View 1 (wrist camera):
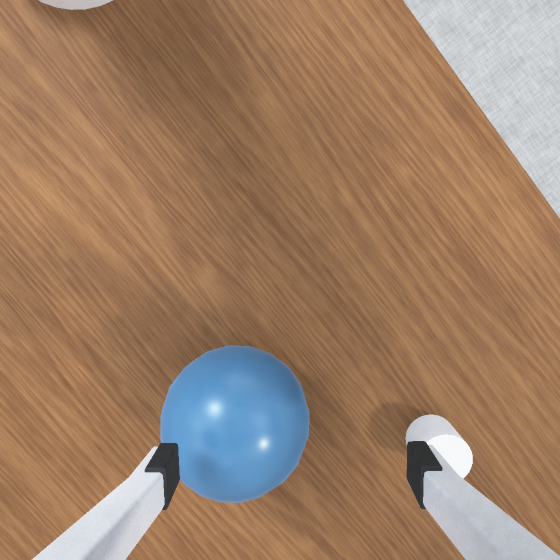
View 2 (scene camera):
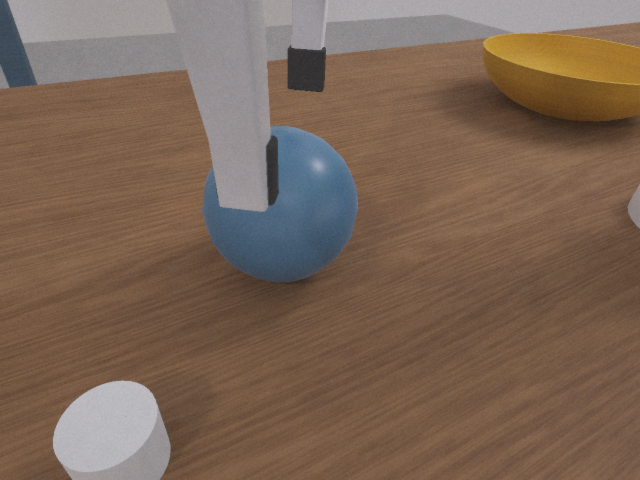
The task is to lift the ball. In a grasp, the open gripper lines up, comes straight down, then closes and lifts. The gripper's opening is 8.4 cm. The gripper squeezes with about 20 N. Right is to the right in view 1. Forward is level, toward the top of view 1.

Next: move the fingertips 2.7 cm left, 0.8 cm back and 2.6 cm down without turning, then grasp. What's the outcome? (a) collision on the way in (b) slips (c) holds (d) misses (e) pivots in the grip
b

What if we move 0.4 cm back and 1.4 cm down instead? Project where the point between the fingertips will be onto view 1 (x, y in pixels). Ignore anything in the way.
(291, 449)

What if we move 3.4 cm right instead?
(383, 462)
